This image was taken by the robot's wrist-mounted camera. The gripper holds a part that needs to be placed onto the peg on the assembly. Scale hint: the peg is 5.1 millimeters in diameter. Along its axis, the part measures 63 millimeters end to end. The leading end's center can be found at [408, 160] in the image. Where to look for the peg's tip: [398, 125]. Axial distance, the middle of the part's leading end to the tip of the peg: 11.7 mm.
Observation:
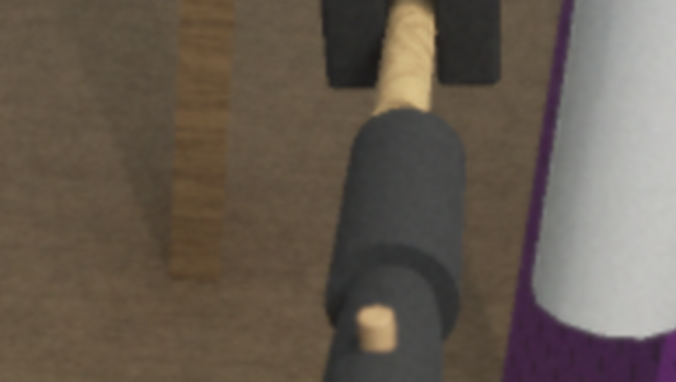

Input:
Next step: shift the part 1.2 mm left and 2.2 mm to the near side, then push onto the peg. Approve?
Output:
Not yet. That move goes the wrong way. Shift the part 1.2 mm left and 2.2 mm to the far side. Then slide it straight on.
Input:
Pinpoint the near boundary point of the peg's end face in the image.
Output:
[401, 99]
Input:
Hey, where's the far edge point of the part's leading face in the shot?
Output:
[401, 211]
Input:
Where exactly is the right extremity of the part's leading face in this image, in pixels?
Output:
[465, 167]
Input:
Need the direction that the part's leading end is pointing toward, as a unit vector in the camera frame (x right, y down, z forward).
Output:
[0.00, -0.55, 0.83]
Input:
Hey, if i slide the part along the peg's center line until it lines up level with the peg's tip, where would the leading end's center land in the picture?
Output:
[414, 104]
